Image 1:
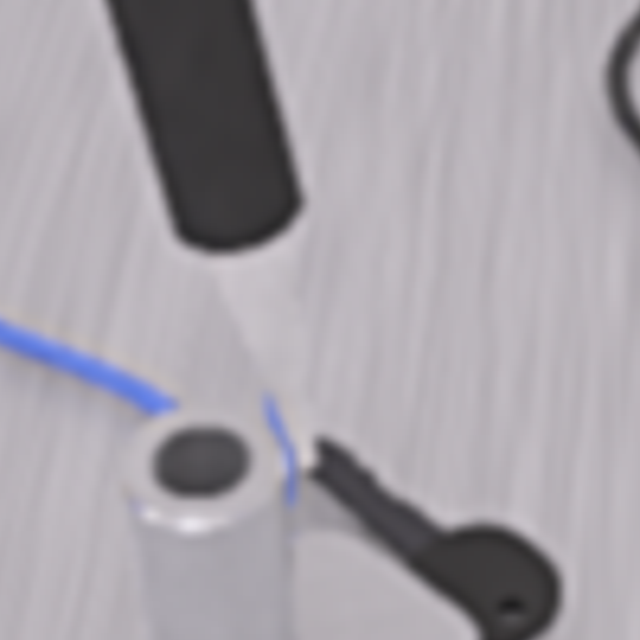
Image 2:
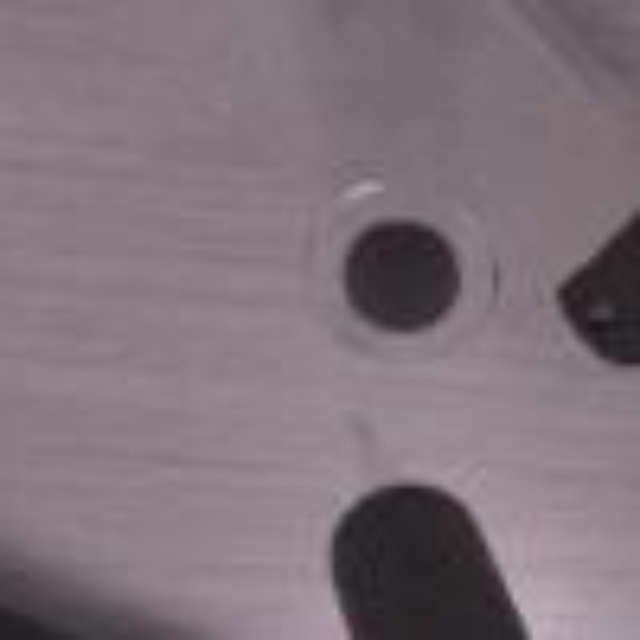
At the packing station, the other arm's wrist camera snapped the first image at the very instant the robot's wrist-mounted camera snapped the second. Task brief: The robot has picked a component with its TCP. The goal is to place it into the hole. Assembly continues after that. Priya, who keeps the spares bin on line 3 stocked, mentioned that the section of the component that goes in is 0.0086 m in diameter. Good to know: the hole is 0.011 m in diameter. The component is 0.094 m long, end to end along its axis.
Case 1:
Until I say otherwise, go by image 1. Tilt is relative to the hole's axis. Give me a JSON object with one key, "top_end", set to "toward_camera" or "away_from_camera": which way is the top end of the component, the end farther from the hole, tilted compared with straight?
{"top_end": "away_from_camera"}

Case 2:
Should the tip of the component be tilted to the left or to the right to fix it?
The tip should be tilted to the left.

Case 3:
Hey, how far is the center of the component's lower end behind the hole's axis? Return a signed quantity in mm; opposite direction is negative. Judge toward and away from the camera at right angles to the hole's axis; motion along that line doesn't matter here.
-6.2

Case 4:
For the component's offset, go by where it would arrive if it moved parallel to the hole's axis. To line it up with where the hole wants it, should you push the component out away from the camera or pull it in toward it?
Push out
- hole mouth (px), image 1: (201, 461)
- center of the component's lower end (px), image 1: (307, 461)
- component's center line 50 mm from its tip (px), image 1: (191, 44)
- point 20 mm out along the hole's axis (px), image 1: (185, 325)
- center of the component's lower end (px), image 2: (354, 420)
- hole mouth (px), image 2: (401, 277)
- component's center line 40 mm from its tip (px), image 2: (425, 606)
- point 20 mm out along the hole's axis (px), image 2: (409, 390)
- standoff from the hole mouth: 5.0 mm
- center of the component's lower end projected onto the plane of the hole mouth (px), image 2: (353, 392)
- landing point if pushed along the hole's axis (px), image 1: (310, 494)
